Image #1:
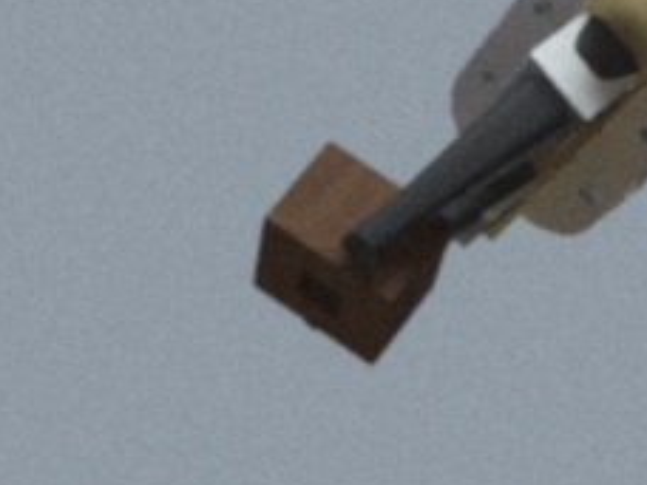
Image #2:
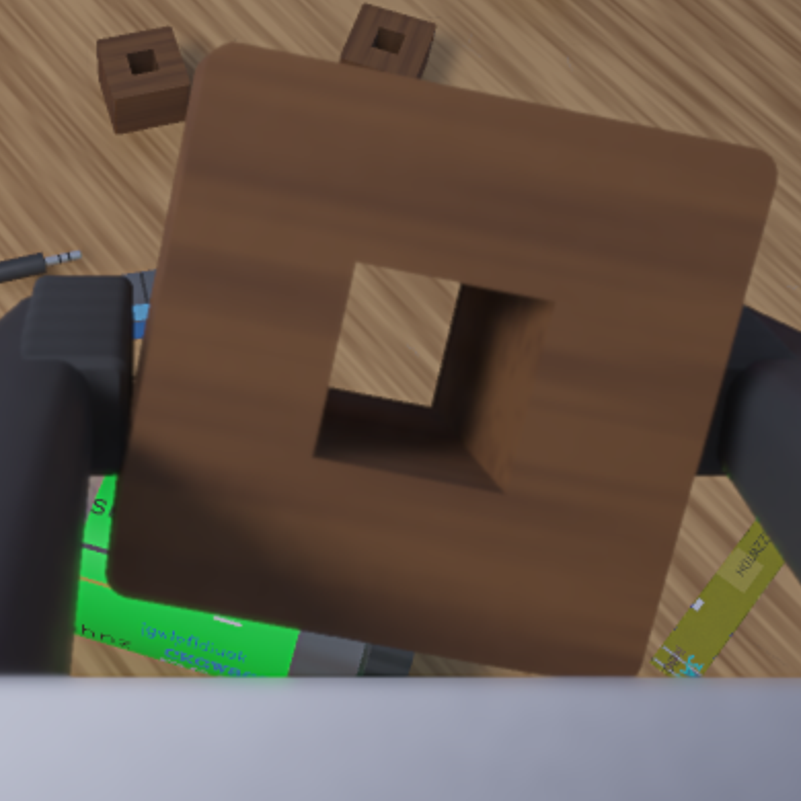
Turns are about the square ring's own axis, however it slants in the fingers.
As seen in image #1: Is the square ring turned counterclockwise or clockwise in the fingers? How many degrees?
Counterclockwise, 11.2 deg
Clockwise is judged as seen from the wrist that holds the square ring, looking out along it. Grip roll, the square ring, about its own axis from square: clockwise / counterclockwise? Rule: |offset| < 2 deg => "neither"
Clockwise
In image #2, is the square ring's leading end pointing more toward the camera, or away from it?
Away
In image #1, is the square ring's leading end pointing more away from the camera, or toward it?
Toward
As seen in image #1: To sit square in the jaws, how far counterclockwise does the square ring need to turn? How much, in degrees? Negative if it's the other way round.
-11.2
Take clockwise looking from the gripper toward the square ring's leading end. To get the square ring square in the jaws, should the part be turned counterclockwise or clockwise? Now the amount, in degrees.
Counterclockwise, 11.2 deg
